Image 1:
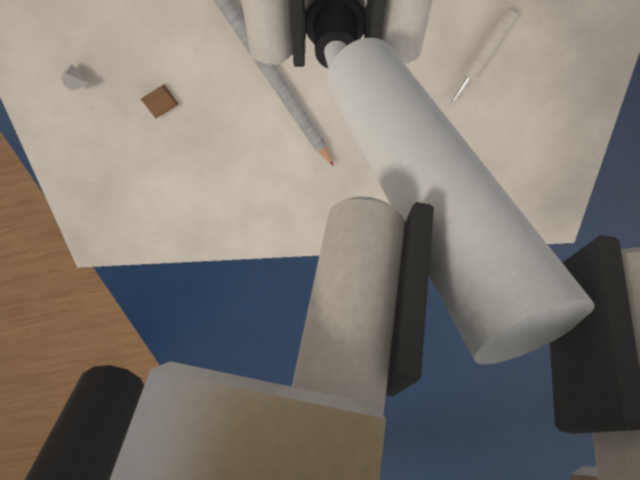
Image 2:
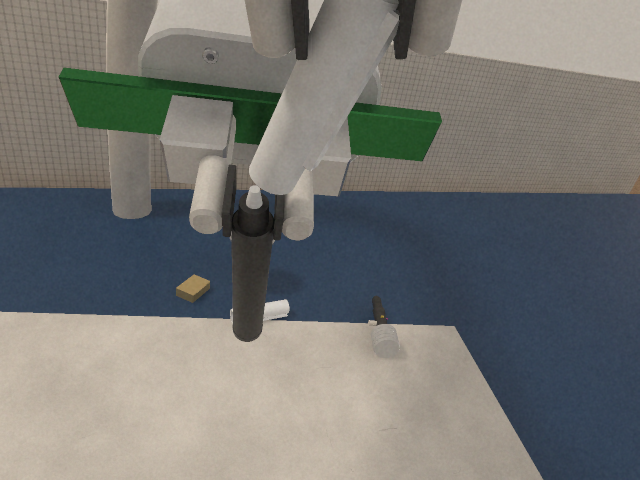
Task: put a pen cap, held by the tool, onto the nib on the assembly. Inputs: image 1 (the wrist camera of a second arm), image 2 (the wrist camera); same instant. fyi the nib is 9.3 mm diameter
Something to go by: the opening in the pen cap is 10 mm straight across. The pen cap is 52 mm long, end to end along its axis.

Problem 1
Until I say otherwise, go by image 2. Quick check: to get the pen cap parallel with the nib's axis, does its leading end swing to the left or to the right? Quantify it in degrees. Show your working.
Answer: Leading end at x=271, y=177
30 mm back along its center line: x=319, y=83
If it were straight, that would be at x=281, y=82
The difference has a component of 39.4 px to the right
At about 4.59 px/mm, that's 39.4 / 4.59 = 8.6 mm
Its back end leans asin(8.6 / 30) = 17° that way, so its leading end points to the left
So: 17° right
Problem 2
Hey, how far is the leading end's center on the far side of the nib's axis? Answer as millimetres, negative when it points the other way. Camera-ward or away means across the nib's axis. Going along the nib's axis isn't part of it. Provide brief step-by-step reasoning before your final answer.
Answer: Image 2: leading end at x=271, y=177, nib at x=254, y=189
Image 1: leading end at x=361, y=73, nib at x=336, y=70
Let g be the gap along the axis, d the offset away from image 2's camera, and s the offset to the right in image 2
s ≈ 4.3 mm
In image 2 it looks 3.4 mm out along the axis: 0.65 g + 0.76 d - 0.02 s = 3.4
In image 1 it looks 0.6 mm out along the axis: 0.6 g - 0.8 d + 0.04 s = 0.6
Solving: g = 3.2 mm, d = 1.9 mm
So: 1.9
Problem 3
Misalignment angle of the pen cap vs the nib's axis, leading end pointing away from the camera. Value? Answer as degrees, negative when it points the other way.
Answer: -7
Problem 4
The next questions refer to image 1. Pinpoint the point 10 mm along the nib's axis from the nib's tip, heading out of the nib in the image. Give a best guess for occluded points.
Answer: x=337, y=107
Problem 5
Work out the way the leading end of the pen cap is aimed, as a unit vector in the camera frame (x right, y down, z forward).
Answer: [-0.29, -0.75, 0.60]
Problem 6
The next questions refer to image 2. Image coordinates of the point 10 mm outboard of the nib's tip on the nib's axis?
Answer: x=256, y=163
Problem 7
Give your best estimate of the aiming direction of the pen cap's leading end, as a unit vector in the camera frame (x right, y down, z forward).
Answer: [-0.43, 0.62, 0.65]
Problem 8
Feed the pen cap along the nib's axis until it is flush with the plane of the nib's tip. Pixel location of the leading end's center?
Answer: x=271, y=185
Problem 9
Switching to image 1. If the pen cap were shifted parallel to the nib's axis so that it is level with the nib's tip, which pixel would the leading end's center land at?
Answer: x=360, y=61
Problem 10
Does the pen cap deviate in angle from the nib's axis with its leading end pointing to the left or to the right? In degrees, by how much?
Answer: 17° left
